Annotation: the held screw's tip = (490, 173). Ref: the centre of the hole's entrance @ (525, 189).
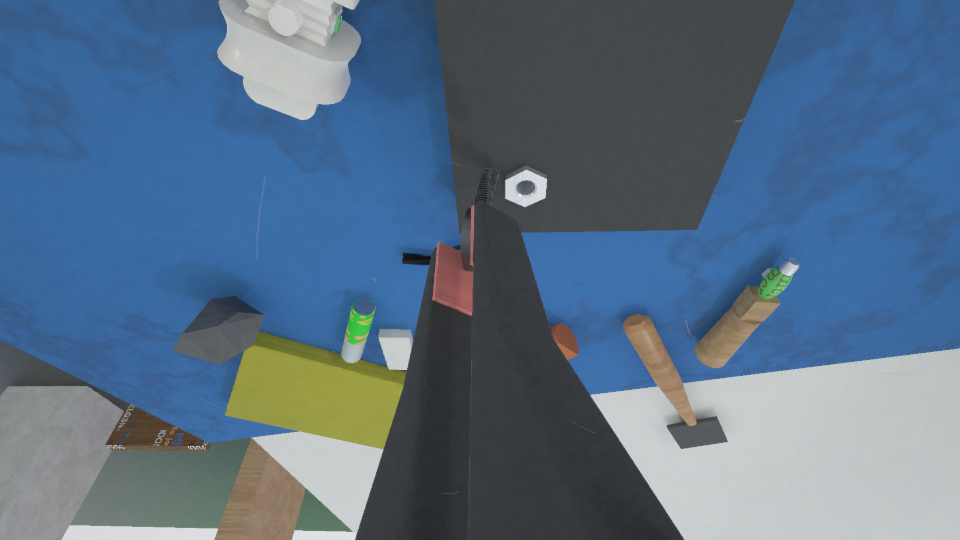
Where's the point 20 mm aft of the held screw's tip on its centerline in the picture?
(476, 228)
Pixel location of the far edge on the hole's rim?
(525, 196)
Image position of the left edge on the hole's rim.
(516, 189)
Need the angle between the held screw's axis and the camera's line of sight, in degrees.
48
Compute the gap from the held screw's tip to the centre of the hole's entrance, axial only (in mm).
0.7
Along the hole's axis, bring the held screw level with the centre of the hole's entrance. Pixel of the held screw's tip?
(490, 171)
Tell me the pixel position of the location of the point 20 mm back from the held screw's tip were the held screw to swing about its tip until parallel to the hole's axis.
(489, 220)
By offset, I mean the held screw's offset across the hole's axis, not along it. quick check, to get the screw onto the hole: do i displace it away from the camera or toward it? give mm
away from the camera, 7.0 mm
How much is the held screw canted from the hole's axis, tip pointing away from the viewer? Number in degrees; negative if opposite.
-10
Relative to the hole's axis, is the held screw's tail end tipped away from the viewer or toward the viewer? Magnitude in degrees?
10 degrees away
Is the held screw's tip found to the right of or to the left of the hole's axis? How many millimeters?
10.1 mm left
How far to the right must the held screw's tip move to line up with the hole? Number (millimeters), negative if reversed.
+10.1
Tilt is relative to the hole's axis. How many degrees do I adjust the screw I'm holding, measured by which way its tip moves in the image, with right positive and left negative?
-11°
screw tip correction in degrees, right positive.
-11
